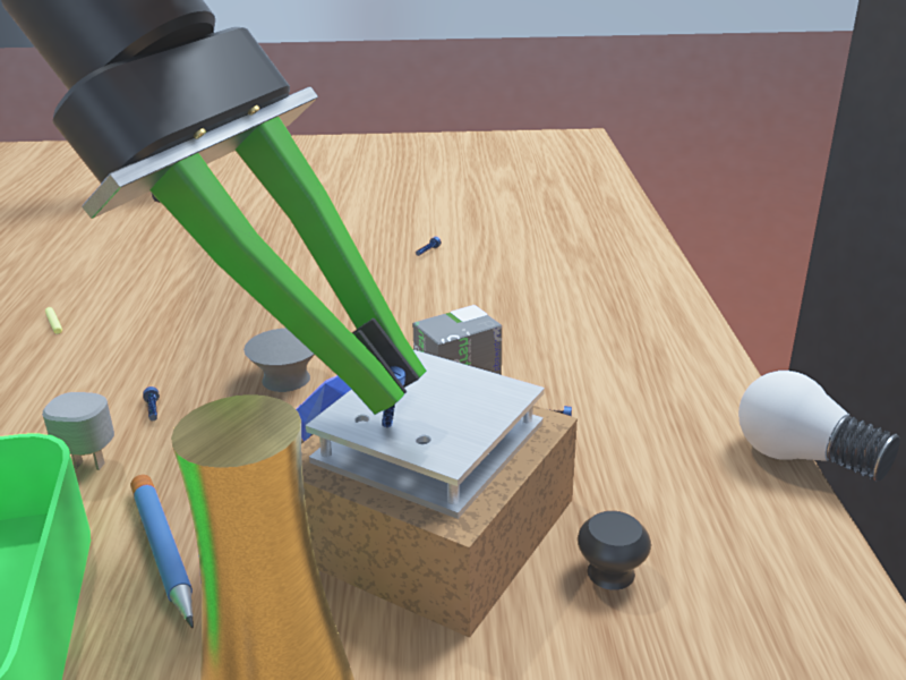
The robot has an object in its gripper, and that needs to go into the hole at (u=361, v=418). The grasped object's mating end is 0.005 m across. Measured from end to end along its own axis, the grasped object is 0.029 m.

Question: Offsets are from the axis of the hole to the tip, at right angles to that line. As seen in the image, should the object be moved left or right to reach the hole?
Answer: Left
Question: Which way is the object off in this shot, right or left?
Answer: It's off to the right.
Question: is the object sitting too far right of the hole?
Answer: yes
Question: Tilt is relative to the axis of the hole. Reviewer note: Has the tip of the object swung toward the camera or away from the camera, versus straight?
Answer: The tip has swung 7° away from the camera.
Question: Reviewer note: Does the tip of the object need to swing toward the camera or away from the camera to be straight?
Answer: The tip needs to swing 7° toward the camera.
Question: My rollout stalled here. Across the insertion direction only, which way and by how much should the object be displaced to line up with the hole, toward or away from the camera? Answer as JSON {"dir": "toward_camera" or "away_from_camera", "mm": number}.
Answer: {"dir": "away_from_camera", "mm": 6.7}
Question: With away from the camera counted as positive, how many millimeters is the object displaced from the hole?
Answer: -6.7 mm
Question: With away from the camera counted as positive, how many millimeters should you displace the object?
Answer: 6.7 mm
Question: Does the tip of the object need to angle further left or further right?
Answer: Further right
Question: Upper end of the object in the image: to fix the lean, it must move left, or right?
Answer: left
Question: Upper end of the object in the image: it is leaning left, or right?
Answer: right
